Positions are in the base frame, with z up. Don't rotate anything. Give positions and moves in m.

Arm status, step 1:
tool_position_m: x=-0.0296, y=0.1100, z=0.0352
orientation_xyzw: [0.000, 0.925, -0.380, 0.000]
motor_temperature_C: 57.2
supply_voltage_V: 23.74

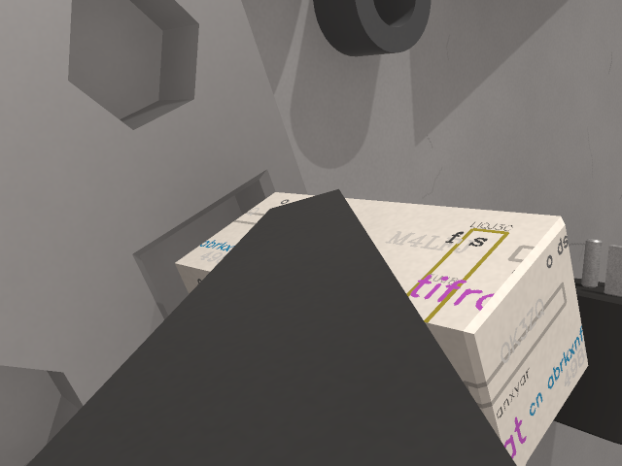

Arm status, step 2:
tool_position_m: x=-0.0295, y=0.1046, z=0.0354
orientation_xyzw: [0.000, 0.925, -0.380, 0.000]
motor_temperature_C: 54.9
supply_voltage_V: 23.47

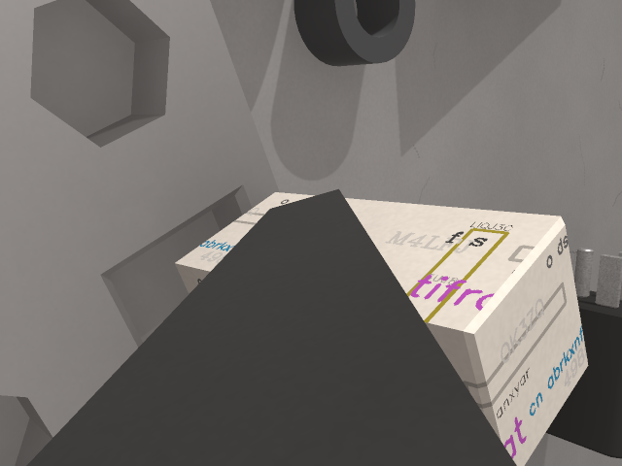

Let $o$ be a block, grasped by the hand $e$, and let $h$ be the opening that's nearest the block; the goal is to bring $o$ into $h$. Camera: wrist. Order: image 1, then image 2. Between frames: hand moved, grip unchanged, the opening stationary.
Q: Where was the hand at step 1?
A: x=-0.0296, y=0.1100, z=0.0352

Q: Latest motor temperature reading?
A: 54.9 C
